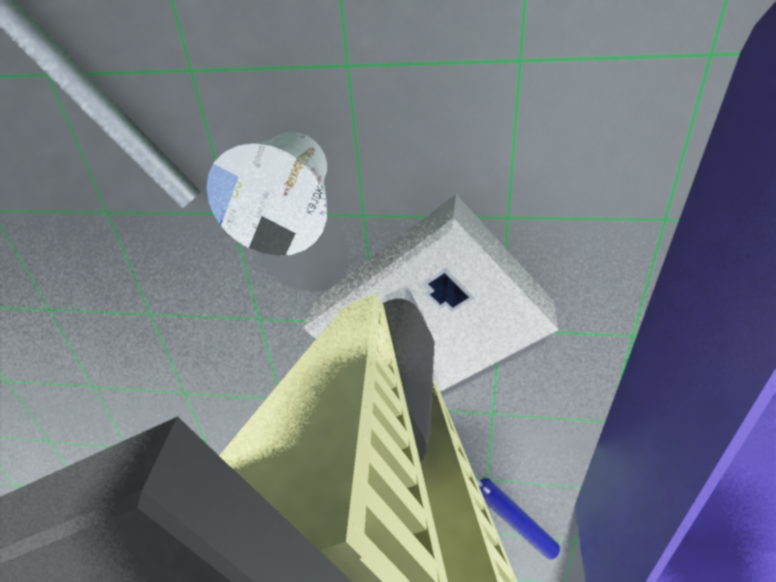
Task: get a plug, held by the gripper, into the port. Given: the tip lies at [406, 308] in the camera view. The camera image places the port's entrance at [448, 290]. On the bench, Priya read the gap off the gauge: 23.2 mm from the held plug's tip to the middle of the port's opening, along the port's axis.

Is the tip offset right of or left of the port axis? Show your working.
Tip at [406, 308], port at [448, 290]
Gap along the axis ≈ 23.2 mm
Pushed straight in, it lands at [415, 260]
Its miss has a component of 37.0 px left
Scale that way ≈ 3.32 px/mm
Offset = 37.0 / 3.32 = 11.1 mm
=> left

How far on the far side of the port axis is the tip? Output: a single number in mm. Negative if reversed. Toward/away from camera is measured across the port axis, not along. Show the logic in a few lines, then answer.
Tip at [406, 308], port at [448, 290]
Gap along the axis ≈ 23.2 mm
Pushed straight in, it lands at [415, 260]
Its miss has a component of 25.2 px closer to the camera
Scale that way ≈ 2.71 px/mm
Offset = 25.2 / 2.71 = 9.3 mm
=> -9.3

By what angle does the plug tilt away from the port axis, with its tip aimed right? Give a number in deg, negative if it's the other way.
-1

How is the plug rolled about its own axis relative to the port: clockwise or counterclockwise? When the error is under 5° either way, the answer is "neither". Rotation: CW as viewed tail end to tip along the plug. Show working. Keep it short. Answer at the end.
Across its tip, its midline runs from [391, 315] to [421, 302]
Matched to the port, that would run from [393, 318] to [418, 298]
So it's rolled about 15° clockwise
=> clockwise

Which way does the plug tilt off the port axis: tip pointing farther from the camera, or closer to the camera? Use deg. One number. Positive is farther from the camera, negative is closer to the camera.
16

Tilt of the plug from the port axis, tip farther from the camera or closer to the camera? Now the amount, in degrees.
16° farther

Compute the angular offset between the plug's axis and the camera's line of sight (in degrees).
23

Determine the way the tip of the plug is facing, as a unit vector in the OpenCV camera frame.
[0.10, -0.35, 0.93]

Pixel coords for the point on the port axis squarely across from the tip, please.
[443, 341]
